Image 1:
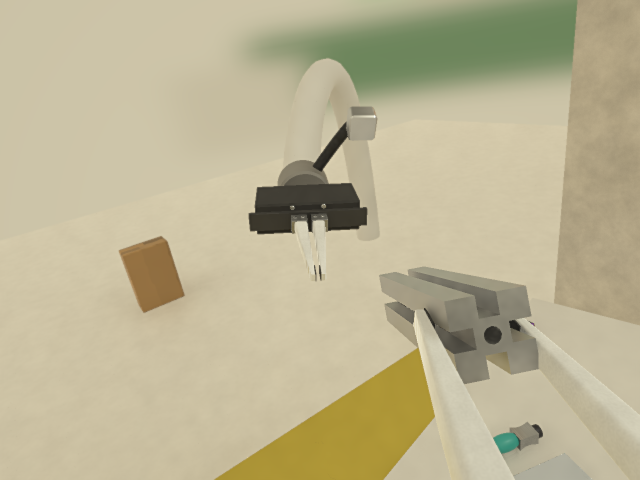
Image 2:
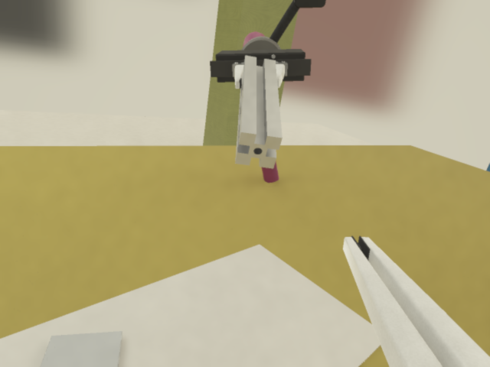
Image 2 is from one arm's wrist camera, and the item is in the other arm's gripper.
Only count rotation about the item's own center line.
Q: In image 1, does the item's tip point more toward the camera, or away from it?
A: away
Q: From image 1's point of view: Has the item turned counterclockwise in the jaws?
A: yes
